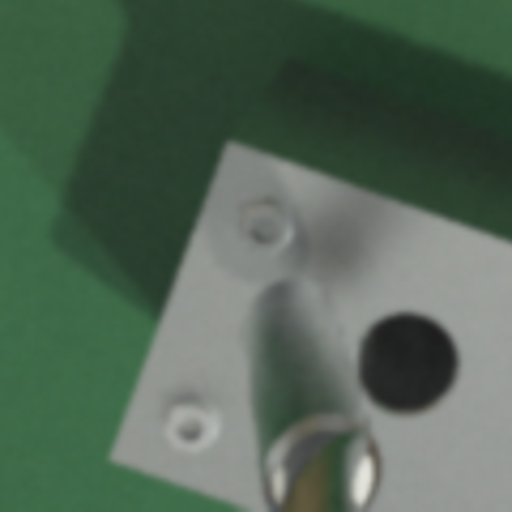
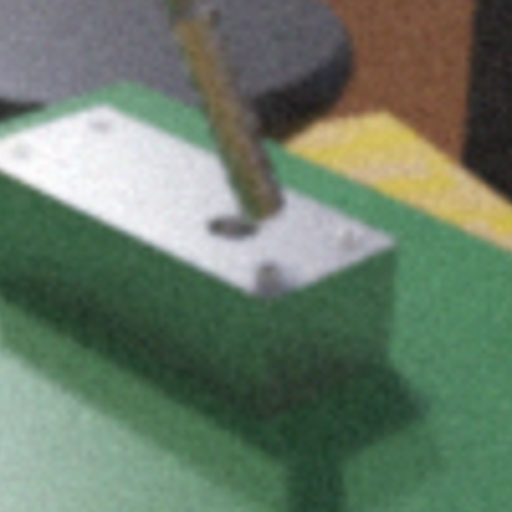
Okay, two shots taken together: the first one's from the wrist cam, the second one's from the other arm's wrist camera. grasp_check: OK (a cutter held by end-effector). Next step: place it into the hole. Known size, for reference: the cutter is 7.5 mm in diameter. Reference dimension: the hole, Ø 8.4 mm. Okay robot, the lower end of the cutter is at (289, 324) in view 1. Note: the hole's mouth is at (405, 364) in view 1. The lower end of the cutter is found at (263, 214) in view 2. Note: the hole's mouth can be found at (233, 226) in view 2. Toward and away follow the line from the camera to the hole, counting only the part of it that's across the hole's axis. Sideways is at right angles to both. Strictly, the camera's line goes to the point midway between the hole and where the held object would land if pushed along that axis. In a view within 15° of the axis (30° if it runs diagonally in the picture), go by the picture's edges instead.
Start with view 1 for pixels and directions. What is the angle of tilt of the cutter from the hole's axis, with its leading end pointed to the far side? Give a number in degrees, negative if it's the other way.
15
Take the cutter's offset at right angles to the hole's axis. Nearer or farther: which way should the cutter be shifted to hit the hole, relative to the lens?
Farther
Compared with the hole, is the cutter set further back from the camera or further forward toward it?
Further forward
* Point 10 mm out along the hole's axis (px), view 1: (383, 423)
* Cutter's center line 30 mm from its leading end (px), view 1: (317, 451)
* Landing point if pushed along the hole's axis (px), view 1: (308, 287)
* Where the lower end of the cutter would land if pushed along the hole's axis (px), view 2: (262, 255)
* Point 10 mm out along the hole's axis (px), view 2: (234, 169)
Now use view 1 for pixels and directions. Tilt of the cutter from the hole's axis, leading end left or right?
Left
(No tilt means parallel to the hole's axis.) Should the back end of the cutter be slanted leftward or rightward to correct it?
It should be slanted leftward.
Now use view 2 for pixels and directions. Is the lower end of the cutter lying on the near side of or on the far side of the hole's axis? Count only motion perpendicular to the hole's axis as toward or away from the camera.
Near side
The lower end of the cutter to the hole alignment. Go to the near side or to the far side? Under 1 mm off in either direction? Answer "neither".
Far side
